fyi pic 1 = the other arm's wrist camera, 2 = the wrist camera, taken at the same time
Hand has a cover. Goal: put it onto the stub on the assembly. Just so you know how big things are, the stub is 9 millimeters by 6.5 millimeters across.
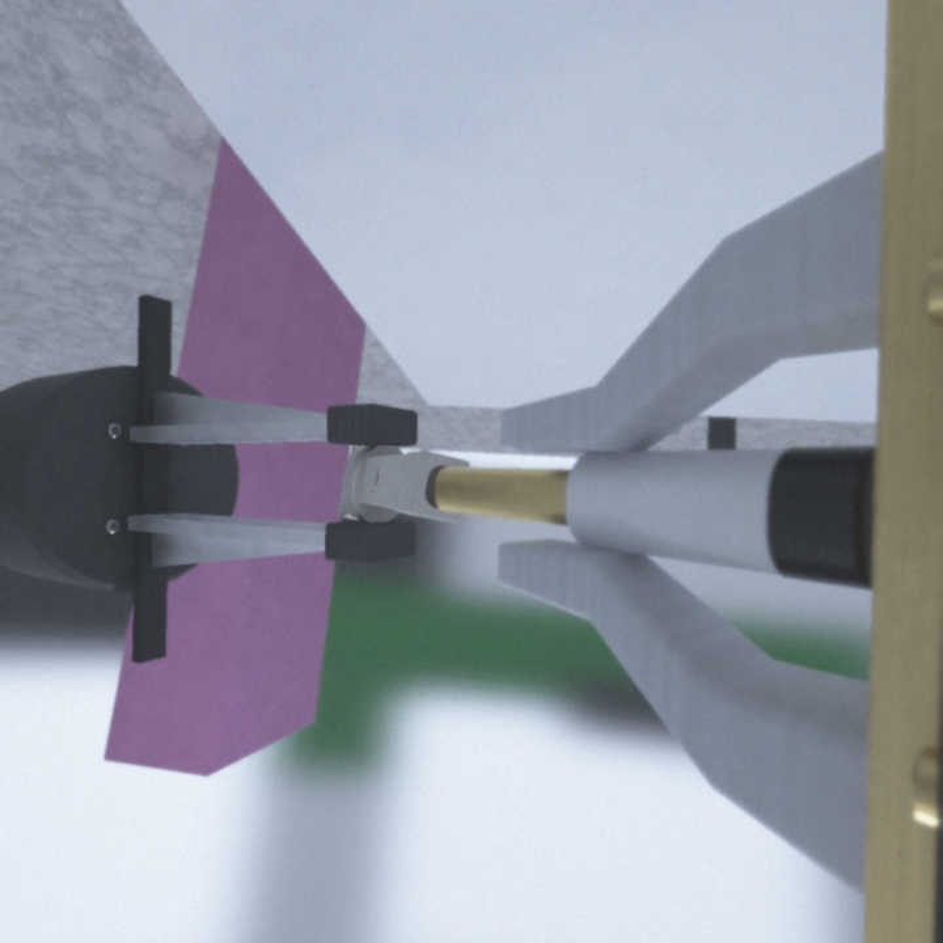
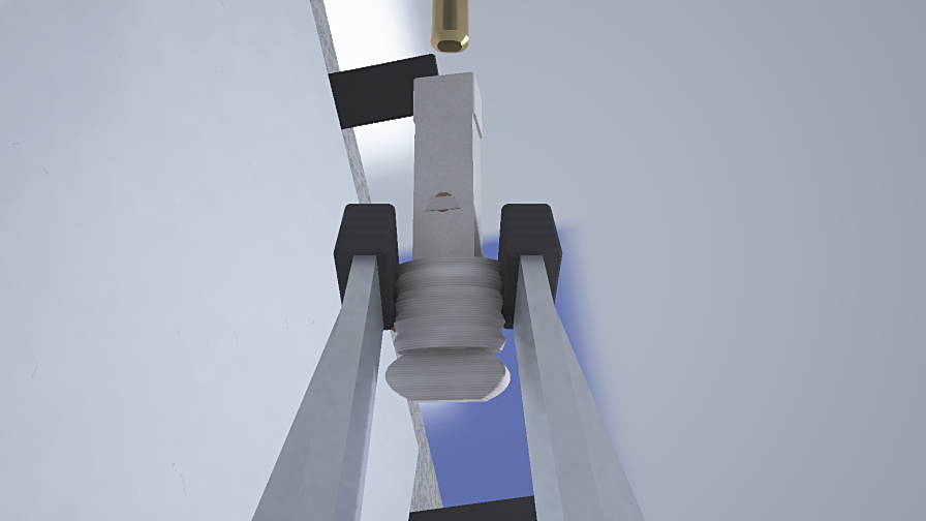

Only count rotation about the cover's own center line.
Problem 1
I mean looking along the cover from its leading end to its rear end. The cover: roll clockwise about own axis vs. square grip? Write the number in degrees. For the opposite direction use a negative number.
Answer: 11
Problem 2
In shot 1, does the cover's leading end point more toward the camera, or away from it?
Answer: toward
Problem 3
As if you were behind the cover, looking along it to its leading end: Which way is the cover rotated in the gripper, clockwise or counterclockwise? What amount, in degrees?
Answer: counterclockwise, 11°
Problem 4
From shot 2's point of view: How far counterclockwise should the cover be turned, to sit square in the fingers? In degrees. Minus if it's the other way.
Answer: -11
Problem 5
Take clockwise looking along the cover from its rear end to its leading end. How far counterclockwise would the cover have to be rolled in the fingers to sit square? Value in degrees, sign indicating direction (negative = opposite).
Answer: -11
